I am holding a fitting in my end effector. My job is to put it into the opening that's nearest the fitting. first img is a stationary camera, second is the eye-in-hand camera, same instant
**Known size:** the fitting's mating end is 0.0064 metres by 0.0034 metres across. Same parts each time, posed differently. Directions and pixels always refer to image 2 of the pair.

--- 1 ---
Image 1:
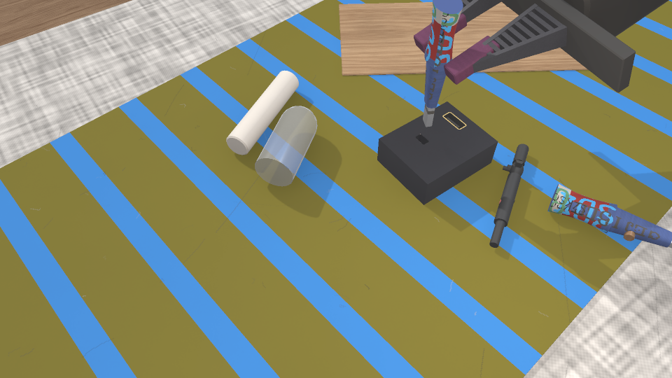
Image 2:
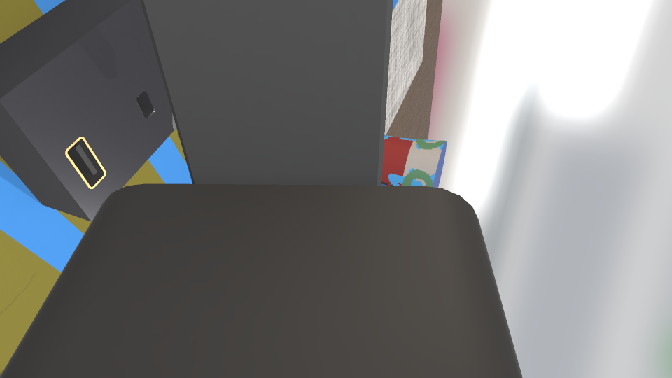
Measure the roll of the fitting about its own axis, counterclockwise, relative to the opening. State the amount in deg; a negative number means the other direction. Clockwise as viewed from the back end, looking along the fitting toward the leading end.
-27
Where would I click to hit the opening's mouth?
(146, 104)
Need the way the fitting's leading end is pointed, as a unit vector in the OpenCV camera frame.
[-0.92, -0.24, 0.30]

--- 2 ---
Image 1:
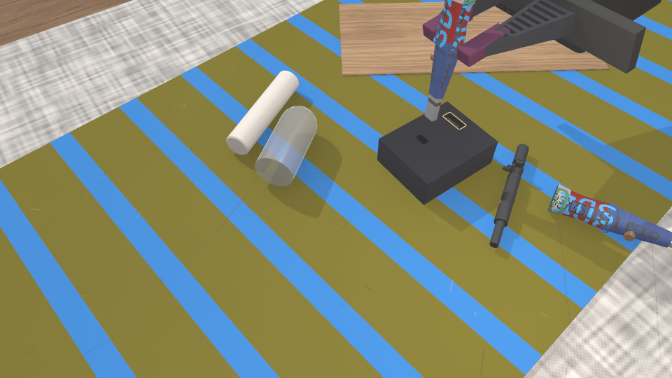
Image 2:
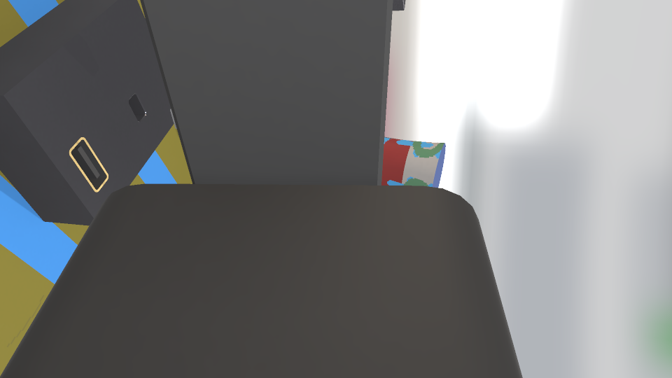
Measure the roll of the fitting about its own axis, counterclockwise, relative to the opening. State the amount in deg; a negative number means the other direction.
-5
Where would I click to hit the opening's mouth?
(137, 107)
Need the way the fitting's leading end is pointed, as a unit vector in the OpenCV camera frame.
[-0.92, -0.24, 0.30]
